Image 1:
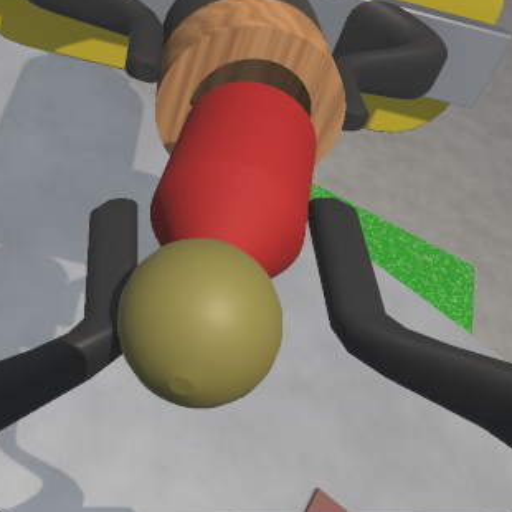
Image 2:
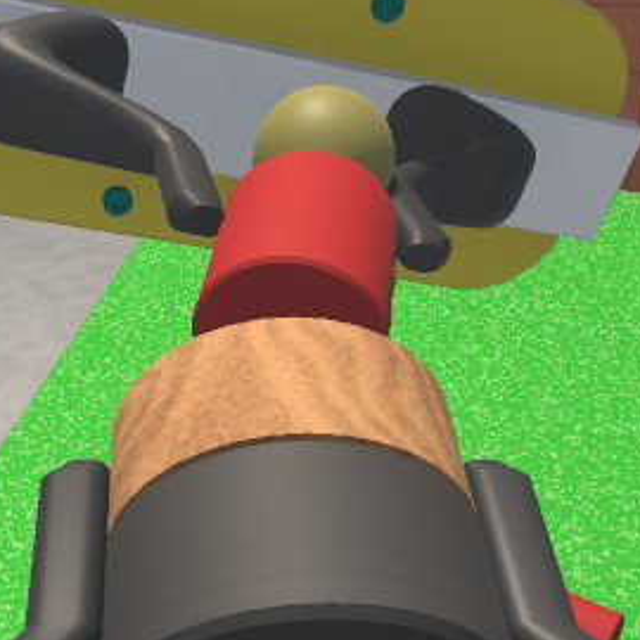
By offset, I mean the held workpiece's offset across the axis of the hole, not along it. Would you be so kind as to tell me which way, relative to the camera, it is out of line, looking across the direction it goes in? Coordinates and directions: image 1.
Toward the camera
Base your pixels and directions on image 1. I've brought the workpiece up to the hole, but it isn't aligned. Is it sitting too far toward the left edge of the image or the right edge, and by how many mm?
The left edge, 0.6 mm
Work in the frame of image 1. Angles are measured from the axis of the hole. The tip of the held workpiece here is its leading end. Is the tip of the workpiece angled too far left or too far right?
Too far right
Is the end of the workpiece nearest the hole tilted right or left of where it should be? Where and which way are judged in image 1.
right
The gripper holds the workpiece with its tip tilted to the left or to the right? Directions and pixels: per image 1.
The tip is tilted to the right.
